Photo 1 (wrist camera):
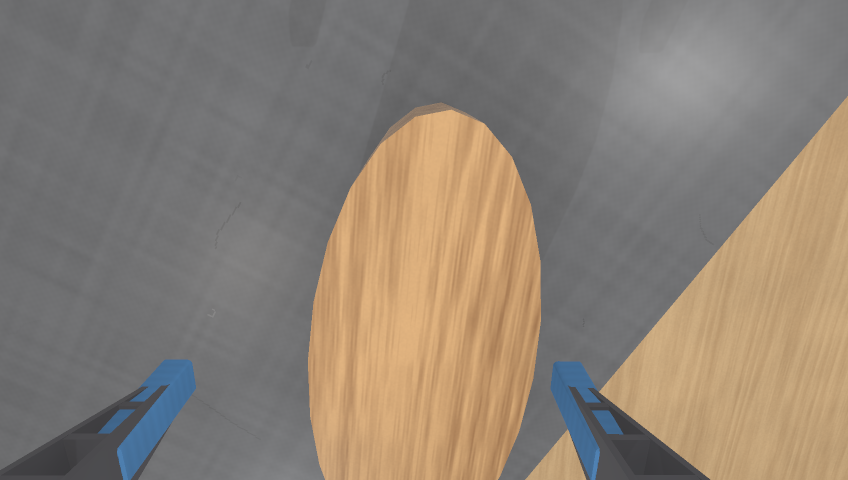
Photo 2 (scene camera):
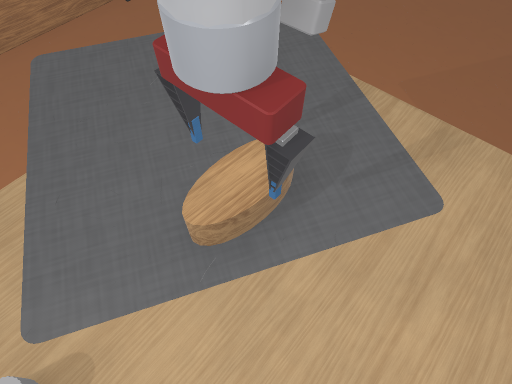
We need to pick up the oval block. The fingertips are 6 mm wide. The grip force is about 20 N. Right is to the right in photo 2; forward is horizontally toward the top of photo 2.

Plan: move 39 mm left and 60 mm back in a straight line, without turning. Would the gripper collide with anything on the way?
No
